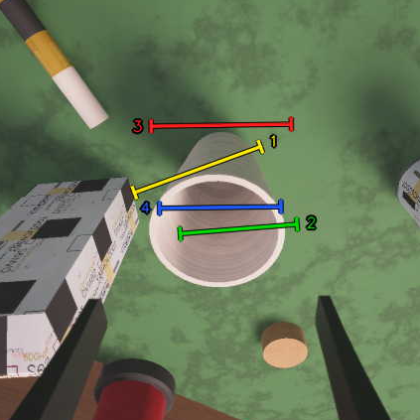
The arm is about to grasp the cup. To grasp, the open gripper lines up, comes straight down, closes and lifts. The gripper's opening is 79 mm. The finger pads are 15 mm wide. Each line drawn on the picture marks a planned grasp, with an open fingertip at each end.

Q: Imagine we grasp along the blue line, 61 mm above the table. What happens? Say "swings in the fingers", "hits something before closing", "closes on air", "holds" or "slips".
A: holds
